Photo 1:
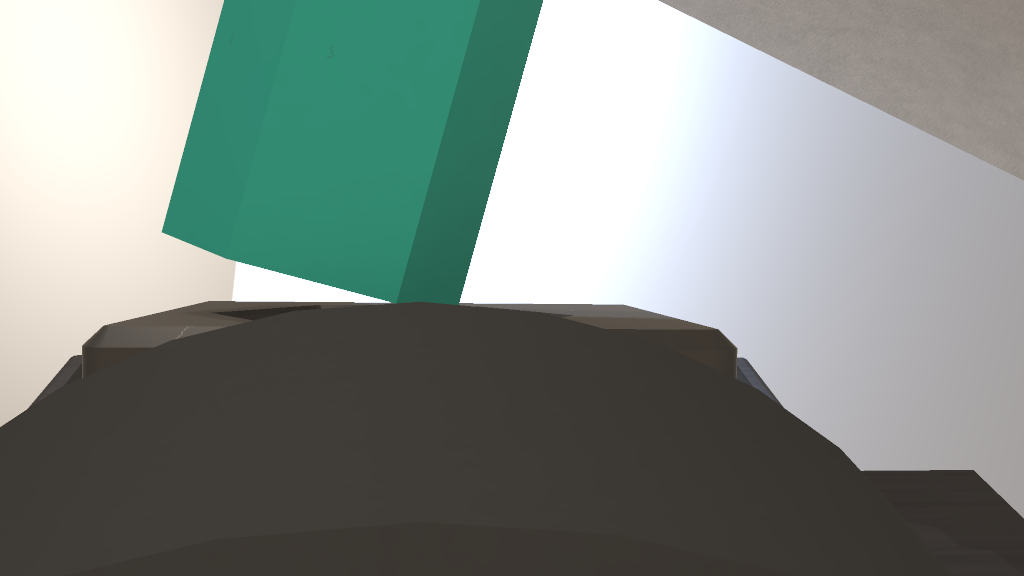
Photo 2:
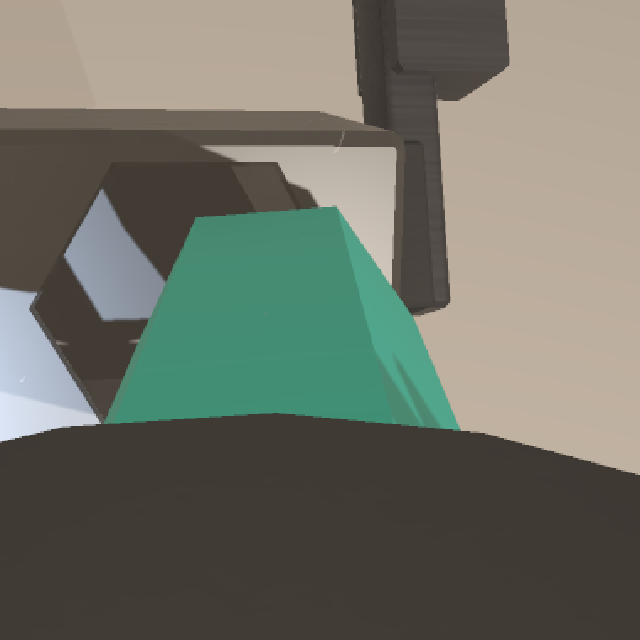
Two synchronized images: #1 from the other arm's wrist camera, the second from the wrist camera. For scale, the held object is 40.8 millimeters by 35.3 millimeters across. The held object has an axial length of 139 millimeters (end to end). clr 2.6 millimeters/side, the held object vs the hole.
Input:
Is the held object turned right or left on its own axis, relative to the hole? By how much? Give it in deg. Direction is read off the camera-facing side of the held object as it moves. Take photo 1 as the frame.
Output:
6 degrees right

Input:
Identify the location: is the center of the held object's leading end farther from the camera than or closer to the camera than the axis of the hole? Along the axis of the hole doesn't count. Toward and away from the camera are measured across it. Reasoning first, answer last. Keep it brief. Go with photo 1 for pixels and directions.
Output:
Photo 1: tip at [313, 272], hole at [395, 314]
Photo 2: tip at [277, 330], hole at [195, 303]
Let g be the gap along the axis, d the offset away from photo 1's camera, and s the offset to the right in photo 1
s ≈ -10.9 mm
In photo 1 it looks 5.6 mm out along the axis: 1.0 g + 0.06 d = 5.6
In photo 2 it looks -5.2 mm across the axis (down is positive): 0.68 d + 0.73 s = -5.2
Solving: g = 5.4 mm, d = 4.1 mm
=> farther

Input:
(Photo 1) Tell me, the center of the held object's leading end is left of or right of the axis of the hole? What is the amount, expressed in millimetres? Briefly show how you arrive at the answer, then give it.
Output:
Tip at [313, 272], hole at [395, 314]
Gap along the axis ≈ 5.3 mm
Pushed straight in, it lands at [313, 311]
Its miss has a component of 81.7 px left
Scale that way ≈ 7.5 px/mm
Offset = 81.7 / 7.5 = 10.9 mm
=> 10.9 mm left
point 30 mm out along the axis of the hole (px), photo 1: [397, 88]
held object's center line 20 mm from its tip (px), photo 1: [352, 130]
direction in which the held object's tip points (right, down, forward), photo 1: [-0.27, 0.96, 0.02]
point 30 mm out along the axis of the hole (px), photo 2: [242, 346]
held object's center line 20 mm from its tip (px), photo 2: [276, 359]
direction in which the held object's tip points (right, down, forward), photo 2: [-0.07, -0.22, 0.97]
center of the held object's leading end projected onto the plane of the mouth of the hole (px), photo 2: [268, 323]
